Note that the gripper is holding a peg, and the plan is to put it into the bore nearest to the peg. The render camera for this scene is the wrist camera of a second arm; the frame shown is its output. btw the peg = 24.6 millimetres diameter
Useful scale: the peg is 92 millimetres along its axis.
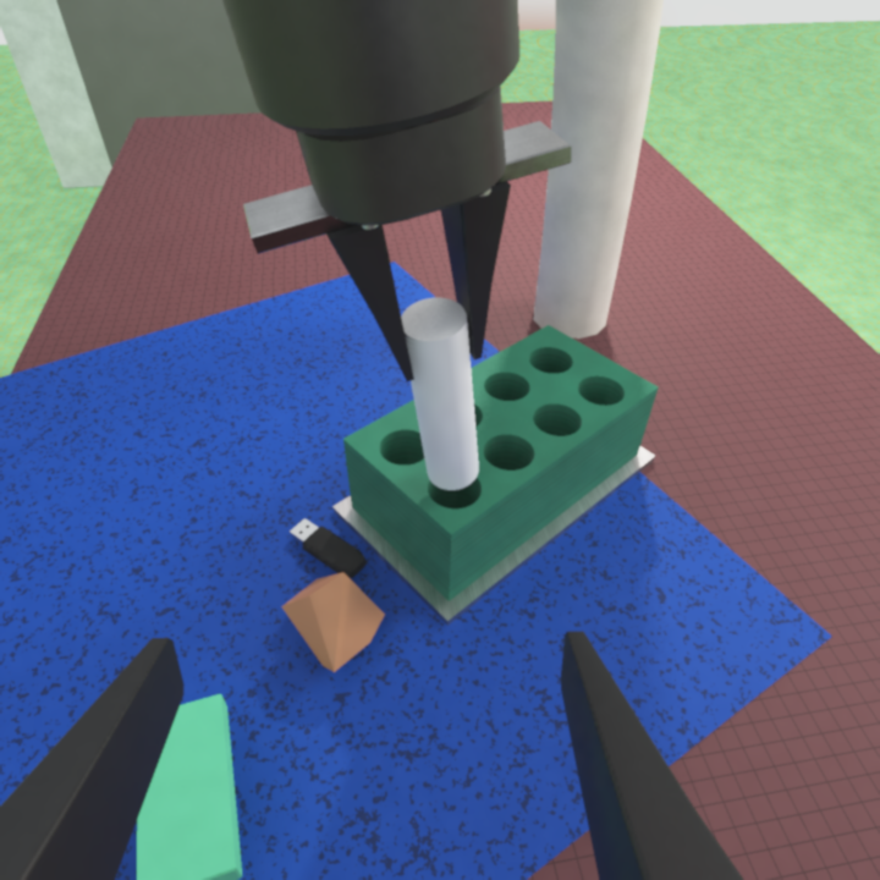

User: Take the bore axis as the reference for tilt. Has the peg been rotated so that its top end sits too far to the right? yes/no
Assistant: no
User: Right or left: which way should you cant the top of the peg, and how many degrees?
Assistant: Right, 6 degrees
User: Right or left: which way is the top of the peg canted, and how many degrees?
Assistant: Left, 6 degrees
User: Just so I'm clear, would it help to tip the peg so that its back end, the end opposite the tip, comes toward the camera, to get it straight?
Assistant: No
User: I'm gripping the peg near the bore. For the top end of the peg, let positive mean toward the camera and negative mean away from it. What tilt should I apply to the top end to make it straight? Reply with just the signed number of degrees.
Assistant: -7
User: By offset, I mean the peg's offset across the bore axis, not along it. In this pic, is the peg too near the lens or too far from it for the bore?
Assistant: Too far
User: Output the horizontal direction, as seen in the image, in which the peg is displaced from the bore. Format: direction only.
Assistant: left
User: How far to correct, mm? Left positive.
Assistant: -1.1 mm
